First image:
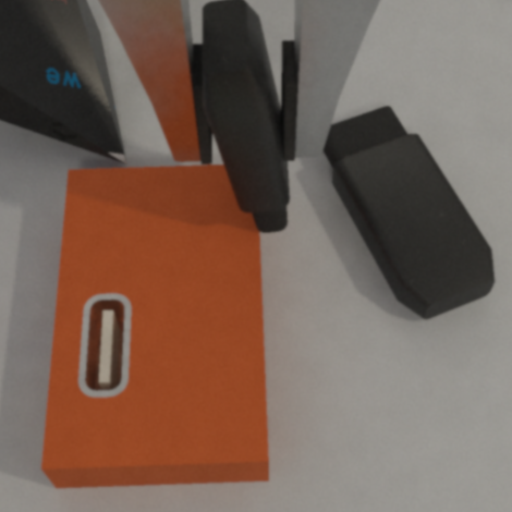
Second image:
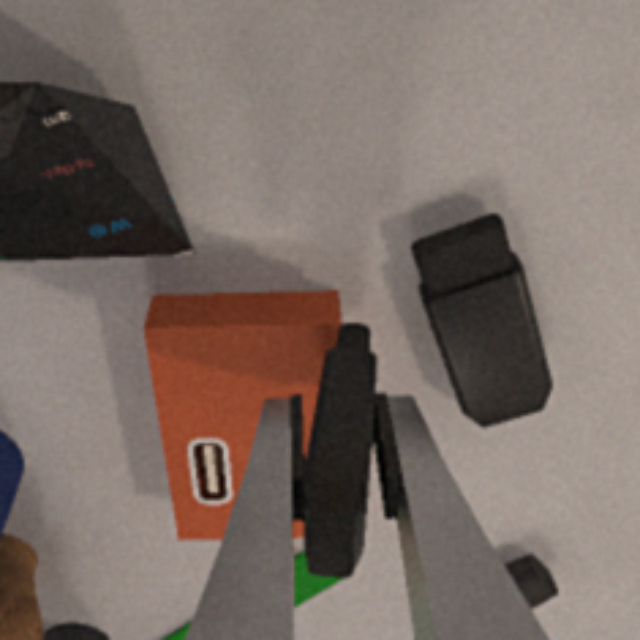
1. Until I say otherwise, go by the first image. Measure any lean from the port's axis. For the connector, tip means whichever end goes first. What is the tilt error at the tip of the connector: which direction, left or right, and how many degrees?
Right, 9°

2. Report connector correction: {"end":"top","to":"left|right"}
{"end":"top","to":"right"}

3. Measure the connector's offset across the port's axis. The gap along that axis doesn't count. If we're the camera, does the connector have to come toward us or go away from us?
toward us

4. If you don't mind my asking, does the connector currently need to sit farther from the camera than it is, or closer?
closer

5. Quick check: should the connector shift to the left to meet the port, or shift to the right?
It should shift to the left.

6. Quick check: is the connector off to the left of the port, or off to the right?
It's off to the right.
